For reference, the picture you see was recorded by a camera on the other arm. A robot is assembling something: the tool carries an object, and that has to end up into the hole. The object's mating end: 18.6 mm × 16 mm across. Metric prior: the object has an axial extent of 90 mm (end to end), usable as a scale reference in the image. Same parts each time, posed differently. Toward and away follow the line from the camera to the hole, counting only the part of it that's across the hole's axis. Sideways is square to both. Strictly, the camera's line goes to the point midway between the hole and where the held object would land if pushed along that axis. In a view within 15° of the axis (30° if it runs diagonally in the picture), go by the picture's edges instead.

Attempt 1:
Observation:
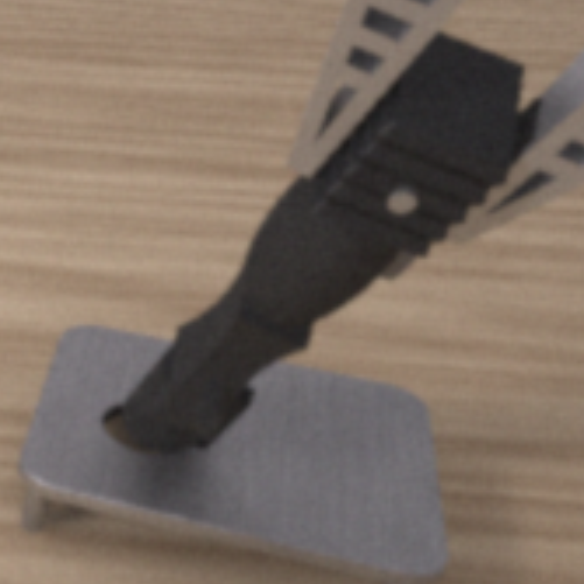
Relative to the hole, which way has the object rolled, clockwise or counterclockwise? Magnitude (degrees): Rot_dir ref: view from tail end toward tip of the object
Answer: Clockwise, 1.0 deg

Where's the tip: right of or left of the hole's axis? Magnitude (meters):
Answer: Right, 0.0017 m

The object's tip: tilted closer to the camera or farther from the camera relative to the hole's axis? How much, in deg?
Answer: Farther, 18.7 deg
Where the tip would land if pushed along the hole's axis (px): [154, 435]

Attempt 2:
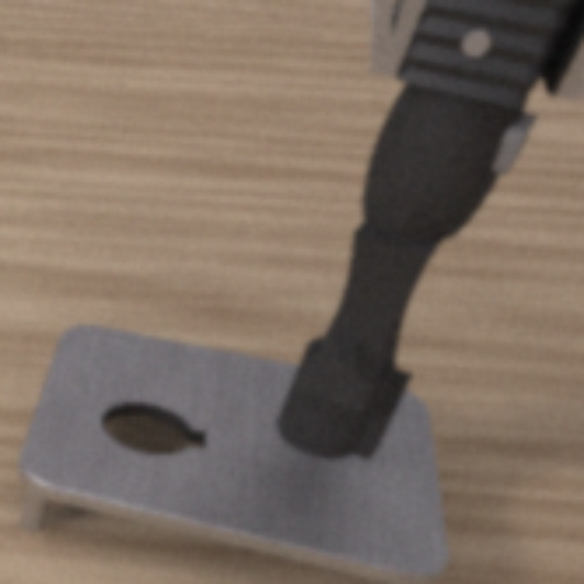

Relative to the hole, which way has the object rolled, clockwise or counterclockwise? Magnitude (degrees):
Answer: Clockwise, 17.2 deg

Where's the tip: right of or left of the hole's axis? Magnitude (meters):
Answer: Right, 0.0310 m

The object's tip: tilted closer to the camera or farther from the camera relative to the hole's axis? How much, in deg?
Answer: Farther, 0.4 deg
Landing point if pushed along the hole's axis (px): [308, 458]

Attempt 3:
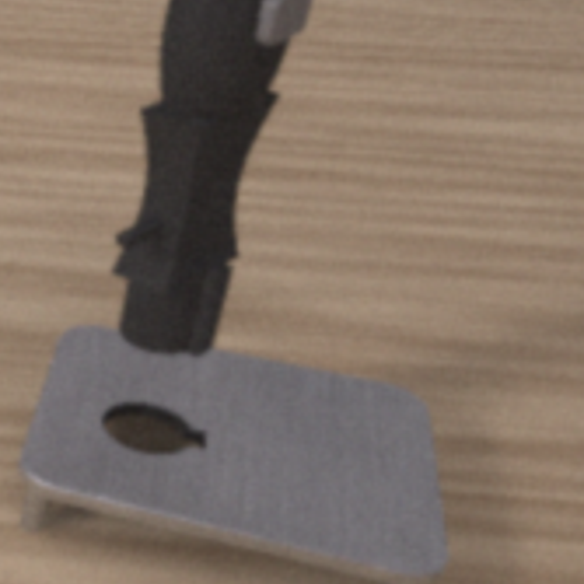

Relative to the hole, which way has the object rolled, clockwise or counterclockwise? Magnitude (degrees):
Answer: Clockwise, 30.4 deg

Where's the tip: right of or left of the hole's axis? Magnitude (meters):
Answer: Left, 0.0028 m
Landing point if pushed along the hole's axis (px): [135, 417]

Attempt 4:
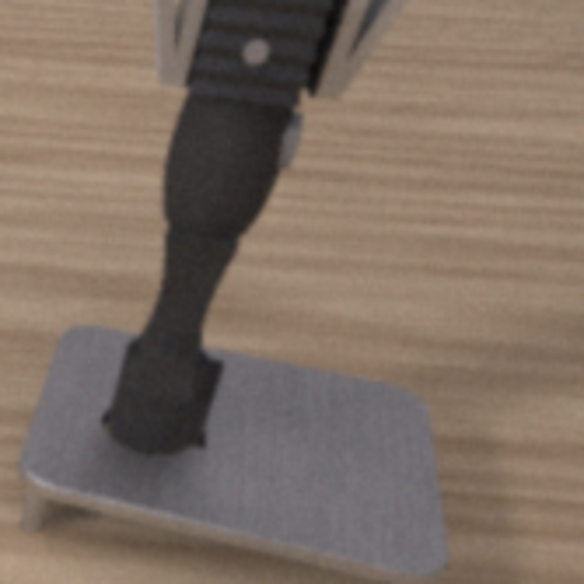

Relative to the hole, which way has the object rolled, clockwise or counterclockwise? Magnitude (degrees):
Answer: Clockwise, 1.4 deg

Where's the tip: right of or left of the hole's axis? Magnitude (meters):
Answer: 0.0000 m

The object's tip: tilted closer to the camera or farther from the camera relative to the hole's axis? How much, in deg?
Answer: Closer, 2.3 deg
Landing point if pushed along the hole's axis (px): [145, 432]

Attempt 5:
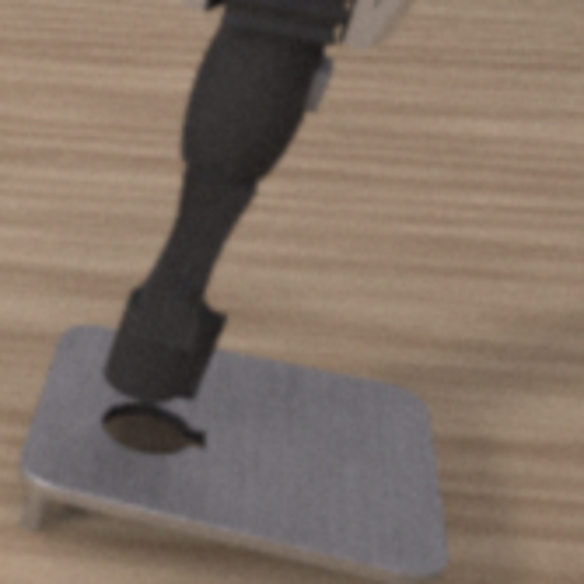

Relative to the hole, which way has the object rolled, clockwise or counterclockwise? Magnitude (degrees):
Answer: Clockwise, 1.6 deg

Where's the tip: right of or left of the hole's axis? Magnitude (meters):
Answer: Left, 0.0036 m

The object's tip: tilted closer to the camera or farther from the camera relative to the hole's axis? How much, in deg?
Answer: Closer, 2.7 deg
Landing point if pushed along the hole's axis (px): [129, 423]

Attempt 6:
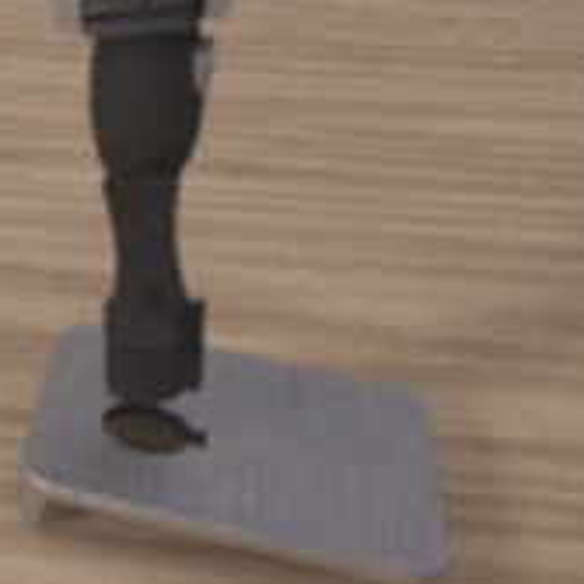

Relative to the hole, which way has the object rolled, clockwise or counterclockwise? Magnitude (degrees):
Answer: Clockwise, 1.5 deg

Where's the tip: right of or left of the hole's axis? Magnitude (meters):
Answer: Left, 0.0024 m

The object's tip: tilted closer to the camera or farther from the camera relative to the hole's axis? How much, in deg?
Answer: Closer, 1.0 deg
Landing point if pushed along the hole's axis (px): [134, 427]

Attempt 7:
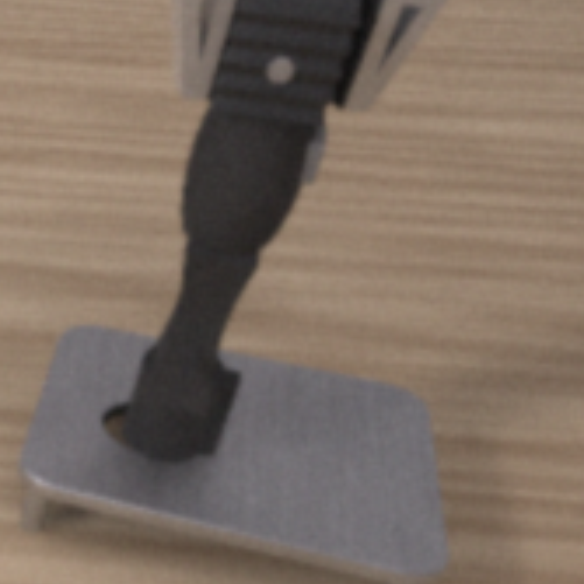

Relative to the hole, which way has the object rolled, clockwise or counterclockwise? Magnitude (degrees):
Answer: Clockwise, 1.1 deg

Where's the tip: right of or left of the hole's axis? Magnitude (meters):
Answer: Right, 0.0034 m

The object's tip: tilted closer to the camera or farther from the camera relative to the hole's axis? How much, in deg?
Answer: 0.0 deg
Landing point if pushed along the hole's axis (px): [161, 440]
